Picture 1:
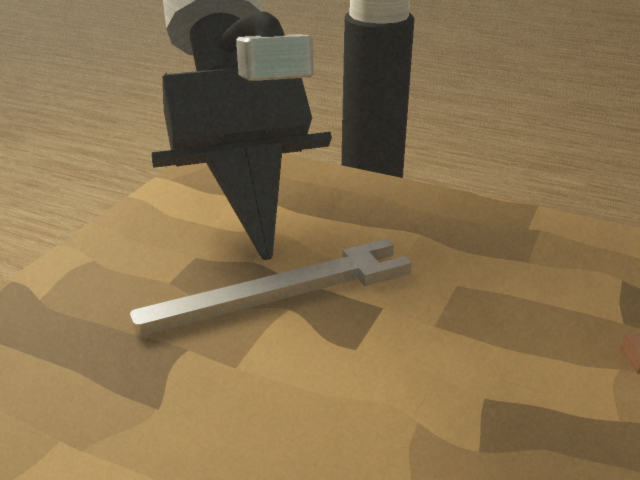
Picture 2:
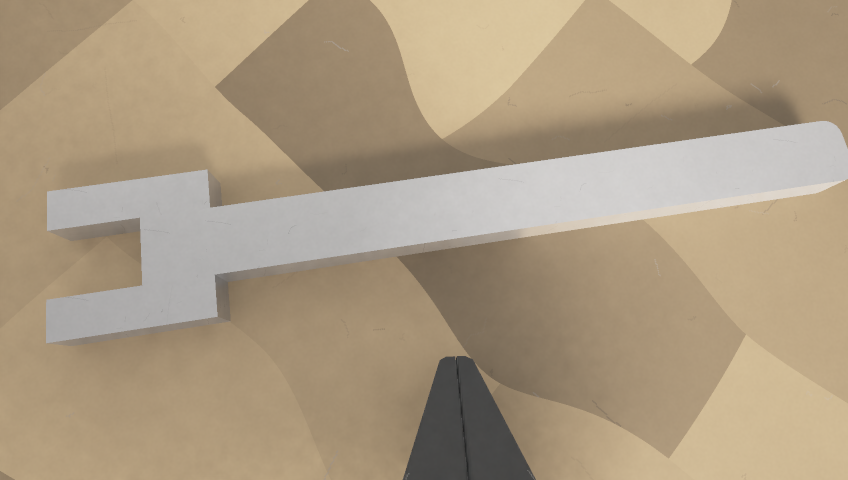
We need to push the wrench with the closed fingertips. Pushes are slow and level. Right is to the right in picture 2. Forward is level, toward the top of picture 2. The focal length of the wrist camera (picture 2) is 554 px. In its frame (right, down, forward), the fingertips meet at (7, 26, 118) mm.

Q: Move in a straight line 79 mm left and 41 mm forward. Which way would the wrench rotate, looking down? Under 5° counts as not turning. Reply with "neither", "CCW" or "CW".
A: CW

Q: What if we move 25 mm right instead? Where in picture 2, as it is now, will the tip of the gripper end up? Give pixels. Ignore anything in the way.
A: (573, 363)

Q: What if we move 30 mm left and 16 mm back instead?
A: (309, 445)

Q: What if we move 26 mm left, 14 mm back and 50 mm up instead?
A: (267, 470)
